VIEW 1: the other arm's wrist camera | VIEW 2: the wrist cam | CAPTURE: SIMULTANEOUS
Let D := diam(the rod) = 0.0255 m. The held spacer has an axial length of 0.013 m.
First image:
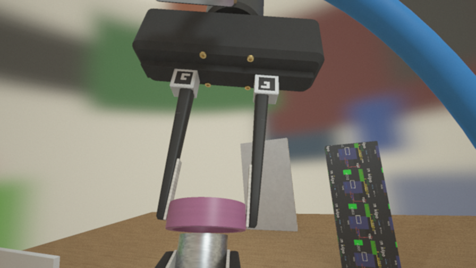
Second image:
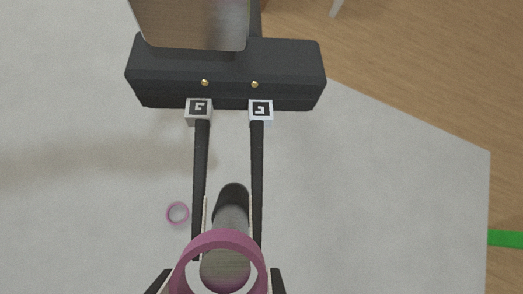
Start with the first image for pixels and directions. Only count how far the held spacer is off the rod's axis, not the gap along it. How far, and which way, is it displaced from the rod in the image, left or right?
1.1 mm right
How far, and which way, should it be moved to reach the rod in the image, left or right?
1.1 mm left
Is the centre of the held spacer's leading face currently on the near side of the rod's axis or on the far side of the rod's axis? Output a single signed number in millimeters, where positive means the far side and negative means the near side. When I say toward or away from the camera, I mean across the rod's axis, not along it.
-1.9
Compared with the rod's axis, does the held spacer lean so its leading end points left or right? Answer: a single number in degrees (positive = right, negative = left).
0.1
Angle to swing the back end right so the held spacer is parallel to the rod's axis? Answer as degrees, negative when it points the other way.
0.1
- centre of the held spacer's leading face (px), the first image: [206, 230]
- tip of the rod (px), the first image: [203, 234]
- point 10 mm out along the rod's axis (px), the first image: [205, 214]
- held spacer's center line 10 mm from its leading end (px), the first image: [207, 210]
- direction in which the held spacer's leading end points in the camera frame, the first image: [-0.01, 0.87, -0.50]
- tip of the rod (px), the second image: [225, 270]
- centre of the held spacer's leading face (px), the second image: [222, 269]
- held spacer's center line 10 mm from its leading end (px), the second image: [220, 283]
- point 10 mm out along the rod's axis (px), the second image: [223, 284]
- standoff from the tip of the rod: 2.0 mm
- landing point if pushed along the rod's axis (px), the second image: [222, 266]
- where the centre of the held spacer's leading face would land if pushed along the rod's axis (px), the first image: [206, 234]
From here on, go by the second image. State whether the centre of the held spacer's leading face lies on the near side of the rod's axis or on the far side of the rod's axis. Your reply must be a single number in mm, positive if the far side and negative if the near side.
-1.6
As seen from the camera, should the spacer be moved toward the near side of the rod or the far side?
far
